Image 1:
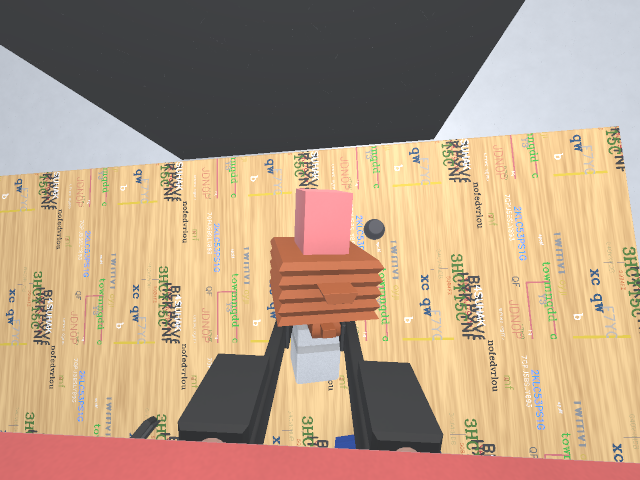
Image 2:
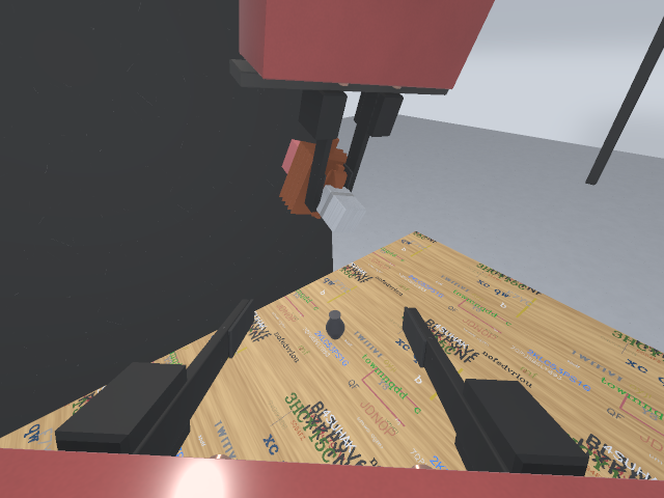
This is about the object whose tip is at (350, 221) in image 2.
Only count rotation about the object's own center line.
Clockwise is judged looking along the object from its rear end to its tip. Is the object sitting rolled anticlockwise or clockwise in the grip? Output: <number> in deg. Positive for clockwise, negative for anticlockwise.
-14

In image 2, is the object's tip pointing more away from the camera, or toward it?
Toward
